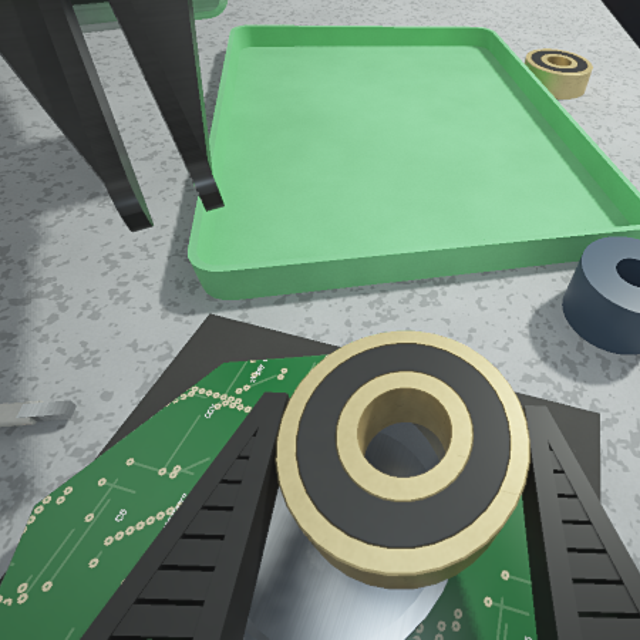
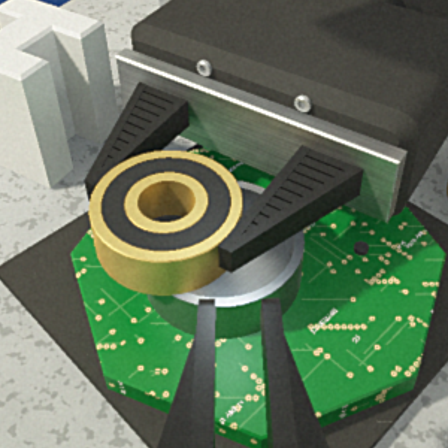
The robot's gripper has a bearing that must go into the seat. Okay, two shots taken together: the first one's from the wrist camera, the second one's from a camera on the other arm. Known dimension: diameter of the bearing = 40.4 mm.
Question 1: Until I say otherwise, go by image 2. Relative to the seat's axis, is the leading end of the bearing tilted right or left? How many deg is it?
1° left

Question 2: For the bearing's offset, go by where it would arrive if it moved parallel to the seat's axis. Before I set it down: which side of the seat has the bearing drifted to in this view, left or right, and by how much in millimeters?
Left, 14.4 millimeters

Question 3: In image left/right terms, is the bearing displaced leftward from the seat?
Yes

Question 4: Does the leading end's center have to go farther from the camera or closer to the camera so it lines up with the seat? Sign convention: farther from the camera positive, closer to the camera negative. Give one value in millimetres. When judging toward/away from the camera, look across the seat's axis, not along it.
-1.6

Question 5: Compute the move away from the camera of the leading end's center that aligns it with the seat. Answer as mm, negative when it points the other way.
-1.6
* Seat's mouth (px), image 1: (332, 503)
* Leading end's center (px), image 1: (405, 460)
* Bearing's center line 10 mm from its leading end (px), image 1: (405, 438)
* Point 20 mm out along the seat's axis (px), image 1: (316, 460)
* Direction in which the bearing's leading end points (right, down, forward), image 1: [-0.05, 0.64, 0.77]
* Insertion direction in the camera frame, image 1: [-0.07, 0.64, 0.76]
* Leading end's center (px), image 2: (169, 235)
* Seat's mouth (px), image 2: (221, 237)
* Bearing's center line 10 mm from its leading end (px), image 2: (167, 210)
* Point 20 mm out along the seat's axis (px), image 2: (219, 185)
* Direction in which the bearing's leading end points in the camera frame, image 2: [-0.02, 0.75, 0.66]
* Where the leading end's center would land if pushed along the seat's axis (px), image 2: (169, 237)
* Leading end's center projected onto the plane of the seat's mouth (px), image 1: (405, 462)
